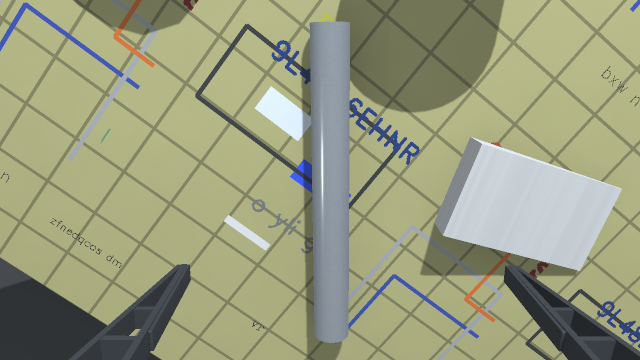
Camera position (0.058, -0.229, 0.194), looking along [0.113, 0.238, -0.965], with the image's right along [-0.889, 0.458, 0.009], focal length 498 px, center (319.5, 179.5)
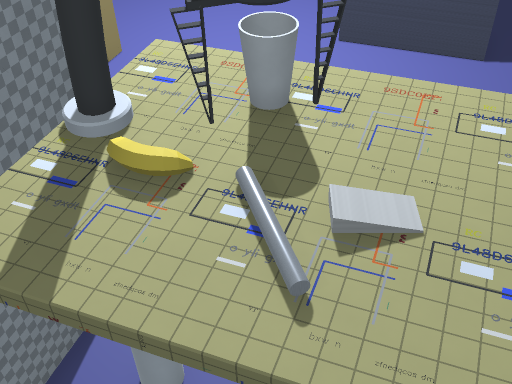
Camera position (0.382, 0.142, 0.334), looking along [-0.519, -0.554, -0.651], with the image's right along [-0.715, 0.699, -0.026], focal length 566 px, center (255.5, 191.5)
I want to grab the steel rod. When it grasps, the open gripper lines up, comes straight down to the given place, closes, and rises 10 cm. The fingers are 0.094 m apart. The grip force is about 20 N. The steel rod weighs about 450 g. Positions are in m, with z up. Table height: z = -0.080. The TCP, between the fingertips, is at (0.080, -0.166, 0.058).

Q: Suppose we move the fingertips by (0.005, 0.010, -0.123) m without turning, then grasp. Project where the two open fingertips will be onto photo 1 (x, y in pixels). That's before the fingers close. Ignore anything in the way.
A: (246, 190) and (419, 191)

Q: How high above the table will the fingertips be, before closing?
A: 0.015 m

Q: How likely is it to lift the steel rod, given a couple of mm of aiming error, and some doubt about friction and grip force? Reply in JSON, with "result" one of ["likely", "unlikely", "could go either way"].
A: {"result": "could go either way"}

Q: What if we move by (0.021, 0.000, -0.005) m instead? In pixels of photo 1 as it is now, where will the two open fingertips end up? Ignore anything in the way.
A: (136, 294) and (436, 295)

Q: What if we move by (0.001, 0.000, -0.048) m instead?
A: (217, 219) and (456, 220)

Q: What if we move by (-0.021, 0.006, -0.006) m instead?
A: (264, 249) and (567, 250)

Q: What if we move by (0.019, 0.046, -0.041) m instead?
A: (234, 339) and (466, 339)

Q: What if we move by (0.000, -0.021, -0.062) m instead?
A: (200, 162) and (429, 163)

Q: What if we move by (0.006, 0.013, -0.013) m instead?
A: (206, 295) and (489, 296)
